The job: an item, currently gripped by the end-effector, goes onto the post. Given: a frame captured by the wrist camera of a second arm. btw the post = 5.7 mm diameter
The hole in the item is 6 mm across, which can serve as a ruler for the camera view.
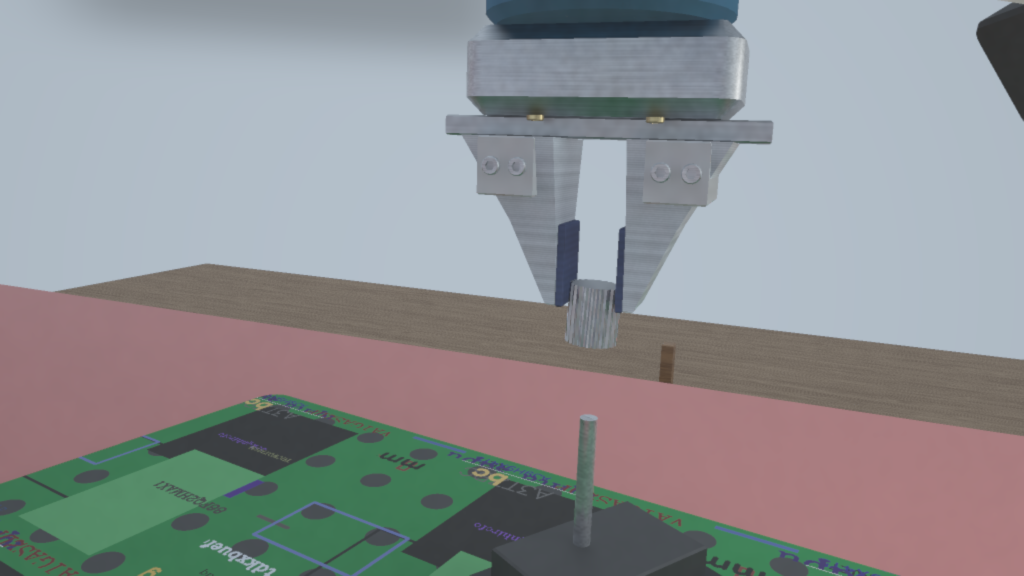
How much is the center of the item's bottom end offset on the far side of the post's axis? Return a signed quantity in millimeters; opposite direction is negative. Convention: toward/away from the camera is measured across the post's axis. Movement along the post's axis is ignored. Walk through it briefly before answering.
Leading end at (590, 341), post at (588, 417)
Gap along the axis ≈ 25.9 mm
Pushed straight on, it lands at (585, 420)
Its miss has a component of 2.8 px closer to the camera
Scale that way ≈ 1.14 px/mm
Offset = 2.8 / 1.14 = 2.5 mm
Answer: -2.5
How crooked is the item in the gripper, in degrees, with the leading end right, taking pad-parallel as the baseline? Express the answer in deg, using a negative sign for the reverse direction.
-3
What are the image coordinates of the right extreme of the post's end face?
(597, 418)
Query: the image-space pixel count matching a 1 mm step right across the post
3.1
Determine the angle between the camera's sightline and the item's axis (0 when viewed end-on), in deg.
75
